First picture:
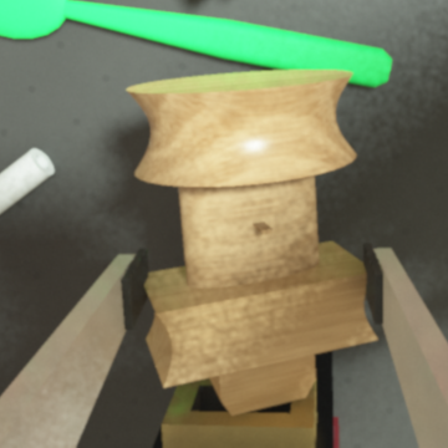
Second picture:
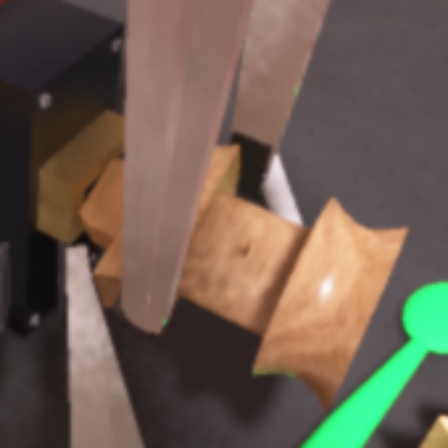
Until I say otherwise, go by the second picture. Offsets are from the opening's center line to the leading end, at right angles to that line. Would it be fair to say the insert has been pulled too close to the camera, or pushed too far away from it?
pulled

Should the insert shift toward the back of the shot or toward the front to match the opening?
Toward the back

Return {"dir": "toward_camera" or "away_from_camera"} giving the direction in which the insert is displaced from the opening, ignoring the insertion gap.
{"dir": "toward_camera"}

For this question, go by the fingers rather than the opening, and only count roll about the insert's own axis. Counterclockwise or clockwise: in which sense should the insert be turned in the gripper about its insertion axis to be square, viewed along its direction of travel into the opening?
Clockwise

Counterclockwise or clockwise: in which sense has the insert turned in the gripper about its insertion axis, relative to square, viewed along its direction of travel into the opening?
Counterclockwise

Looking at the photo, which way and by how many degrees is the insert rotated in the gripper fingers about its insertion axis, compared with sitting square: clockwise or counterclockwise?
counterclockwise, 19°

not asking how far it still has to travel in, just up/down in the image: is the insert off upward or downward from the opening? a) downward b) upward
a

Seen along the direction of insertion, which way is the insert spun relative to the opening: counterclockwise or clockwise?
It's spun counterclockwise.

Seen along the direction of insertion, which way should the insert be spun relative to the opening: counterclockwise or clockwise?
It should be spun clockwise.
